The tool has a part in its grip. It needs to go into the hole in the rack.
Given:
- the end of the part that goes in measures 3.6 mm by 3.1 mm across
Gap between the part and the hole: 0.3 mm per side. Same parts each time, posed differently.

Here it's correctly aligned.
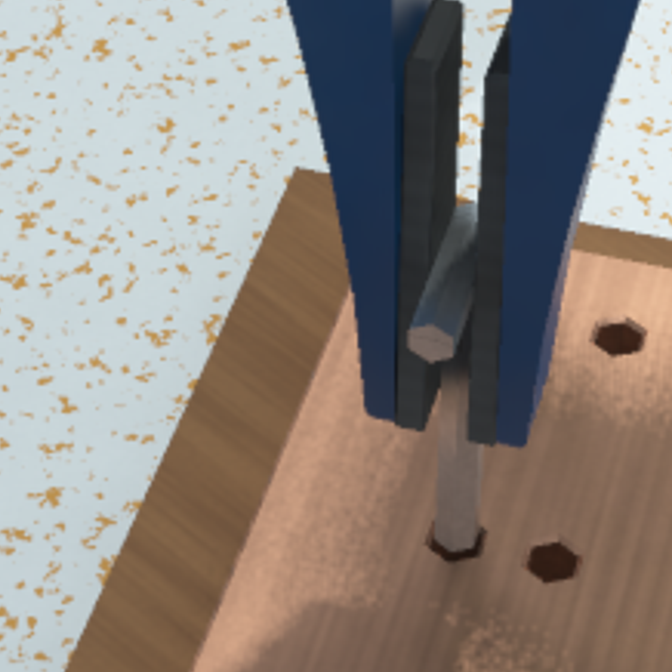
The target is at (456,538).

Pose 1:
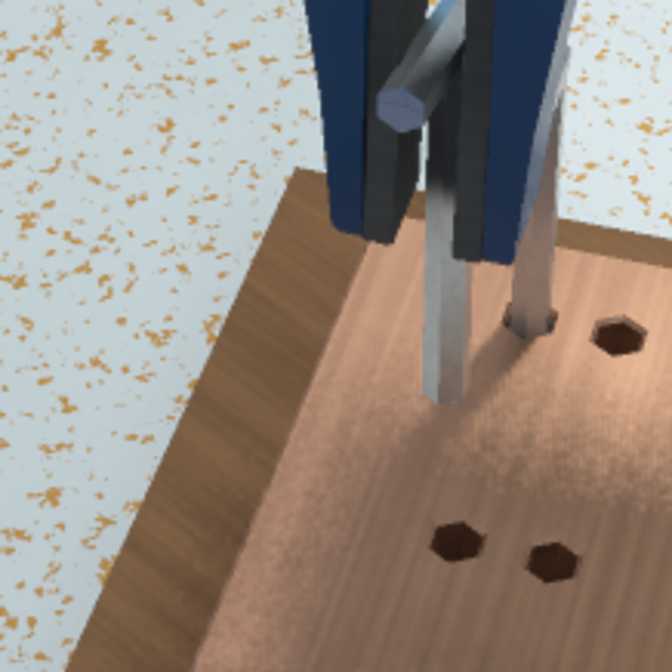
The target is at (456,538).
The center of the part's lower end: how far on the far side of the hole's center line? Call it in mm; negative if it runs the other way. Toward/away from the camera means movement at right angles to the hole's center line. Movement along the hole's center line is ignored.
-0.4

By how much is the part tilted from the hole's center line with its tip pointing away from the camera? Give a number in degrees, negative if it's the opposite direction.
-7

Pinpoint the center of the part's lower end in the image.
(445,392)

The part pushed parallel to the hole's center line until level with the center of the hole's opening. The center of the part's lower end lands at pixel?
(439,541)

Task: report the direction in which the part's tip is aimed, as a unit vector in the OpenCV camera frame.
[-0.03, 0.85, 0.53]

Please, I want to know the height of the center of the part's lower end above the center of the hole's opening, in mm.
16.6 mm

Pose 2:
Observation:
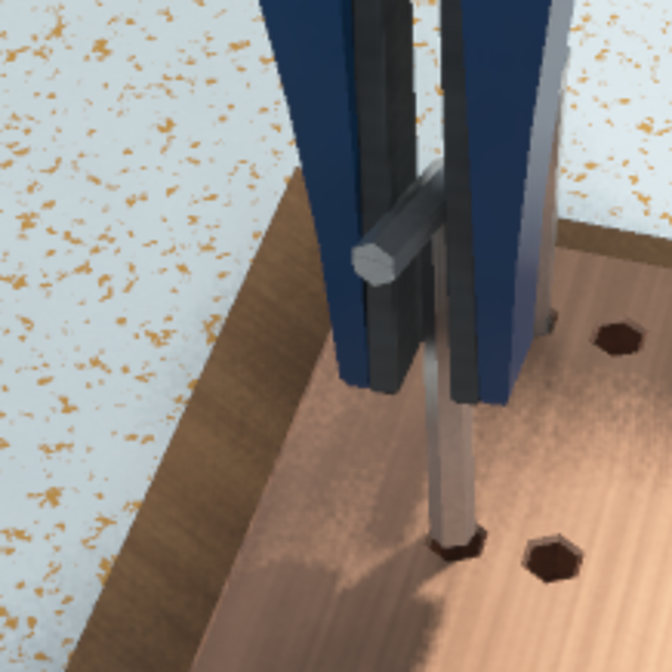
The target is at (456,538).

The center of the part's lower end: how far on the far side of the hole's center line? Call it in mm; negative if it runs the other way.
-0.1

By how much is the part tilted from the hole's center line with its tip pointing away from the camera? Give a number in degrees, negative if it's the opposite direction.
-10

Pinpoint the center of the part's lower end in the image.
(452,535)

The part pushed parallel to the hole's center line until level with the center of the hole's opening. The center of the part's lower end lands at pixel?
(452,539)

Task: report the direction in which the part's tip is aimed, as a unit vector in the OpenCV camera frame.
[0.01, 0.88, 0.48]

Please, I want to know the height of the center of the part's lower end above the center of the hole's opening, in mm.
0.4 mm

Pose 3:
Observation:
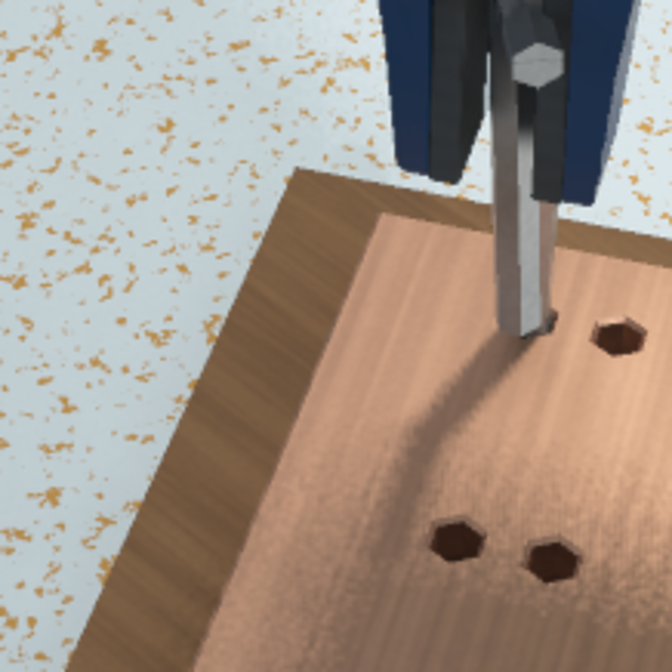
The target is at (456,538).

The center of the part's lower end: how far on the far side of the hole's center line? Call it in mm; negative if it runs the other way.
1.1

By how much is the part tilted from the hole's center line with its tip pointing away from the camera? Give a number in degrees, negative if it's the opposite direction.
-2

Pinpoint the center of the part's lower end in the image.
(517,322)

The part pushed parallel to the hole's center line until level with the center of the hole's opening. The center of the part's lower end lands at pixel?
(504,530)

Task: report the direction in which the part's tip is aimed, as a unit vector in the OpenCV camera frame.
[0.02, 0.80, 0.60]

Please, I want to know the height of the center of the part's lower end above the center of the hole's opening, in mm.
22.7 mm

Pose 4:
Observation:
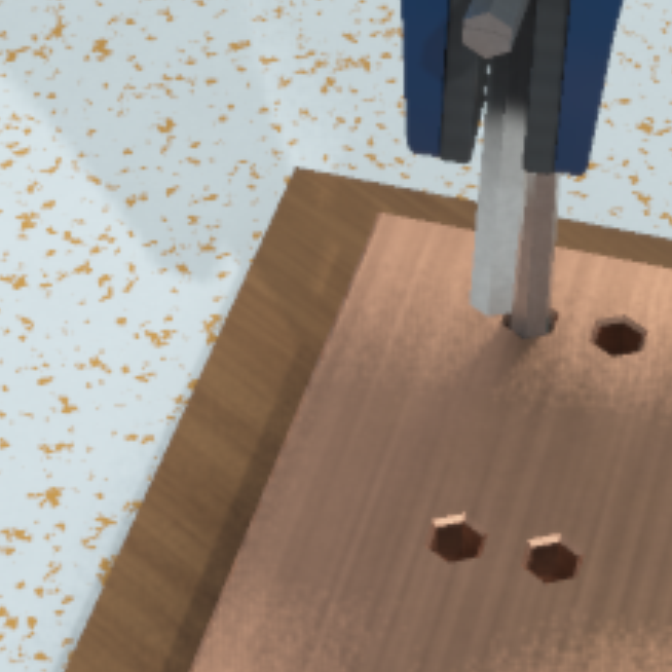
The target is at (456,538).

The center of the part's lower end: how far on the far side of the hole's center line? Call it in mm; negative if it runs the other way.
1.5

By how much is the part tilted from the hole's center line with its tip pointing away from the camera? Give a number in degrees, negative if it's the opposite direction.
-3

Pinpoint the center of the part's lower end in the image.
(493,302)

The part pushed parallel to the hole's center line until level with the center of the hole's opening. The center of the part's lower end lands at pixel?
(480,524)

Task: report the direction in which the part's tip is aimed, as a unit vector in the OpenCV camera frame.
[-0.07, 0.81, 0.59]

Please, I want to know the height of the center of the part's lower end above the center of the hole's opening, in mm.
24.1 mm

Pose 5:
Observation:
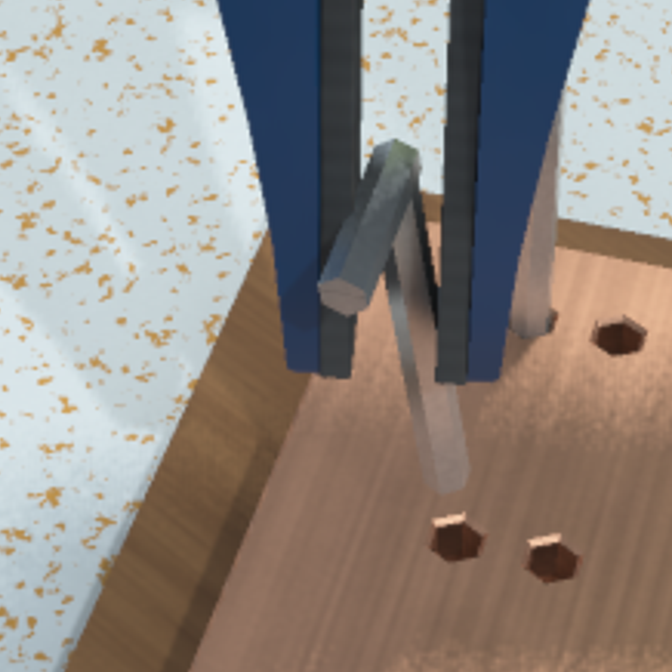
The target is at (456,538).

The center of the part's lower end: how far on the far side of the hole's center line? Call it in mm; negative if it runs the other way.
-3.5

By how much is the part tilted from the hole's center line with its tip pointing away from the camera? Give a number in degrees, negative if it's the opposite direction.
3

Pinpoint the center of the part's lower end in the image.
(447,478)

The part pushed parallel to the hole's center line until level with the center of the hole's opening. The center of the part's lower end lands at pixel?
(443,572)

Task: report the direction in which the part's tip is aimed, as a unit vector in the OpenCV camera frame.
[0.11, 0.74, 0.66]

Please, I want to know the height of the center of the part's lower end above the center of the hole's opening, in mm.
10.7 mm

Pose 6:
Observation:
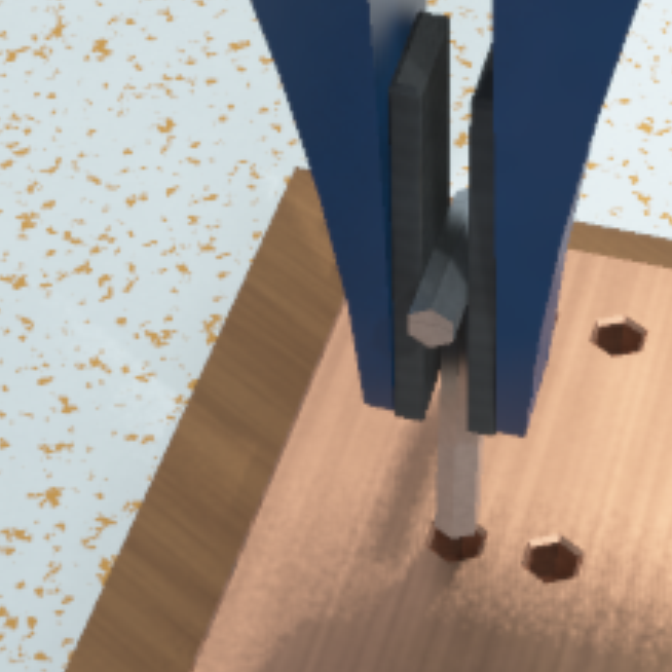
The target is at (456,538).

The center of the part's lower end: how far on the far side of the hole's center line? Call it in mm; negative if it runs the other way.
0.0

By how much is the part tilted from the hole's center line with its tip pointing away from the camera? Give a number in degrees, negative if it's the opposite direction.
0

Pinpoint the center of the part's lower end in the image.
(457,523)

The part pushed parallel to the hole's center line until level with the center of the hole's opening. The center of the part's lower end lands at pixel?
(456,538)

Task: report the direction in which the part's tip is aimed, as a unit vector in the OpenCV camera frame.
[-0.04, 0.78, 0.63]

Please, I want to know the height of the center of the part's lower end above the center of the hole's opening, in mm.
1.8 mm

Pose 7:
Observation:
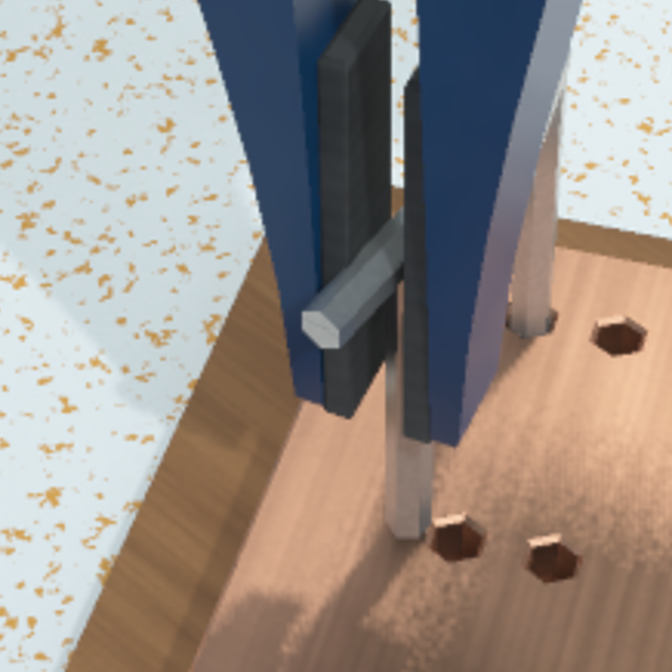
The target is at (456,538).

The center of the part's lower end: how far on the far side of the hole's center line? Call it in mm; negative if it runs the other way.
0.9

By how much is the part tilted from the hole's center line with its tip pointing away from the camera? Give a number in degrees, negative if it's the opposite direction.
2

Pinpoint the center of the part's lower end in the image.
(408,523)

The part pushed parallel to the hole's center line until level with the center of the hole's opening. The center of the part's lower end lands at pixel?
(408,528)

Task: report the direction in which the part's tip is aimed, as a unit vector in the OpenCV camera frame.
[-0.03, 0.76, 0.65]

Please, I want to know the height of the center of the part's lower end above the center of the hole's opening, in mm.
0.5 mm
